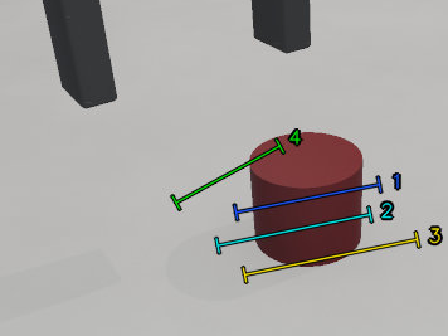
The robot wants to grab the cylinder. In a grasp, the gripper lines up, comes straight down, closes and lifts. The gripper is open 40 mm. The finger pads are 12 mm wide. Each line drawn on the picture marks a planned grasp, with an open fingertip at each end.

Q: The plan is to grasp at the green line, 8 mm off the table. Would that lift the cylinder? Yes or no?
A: No
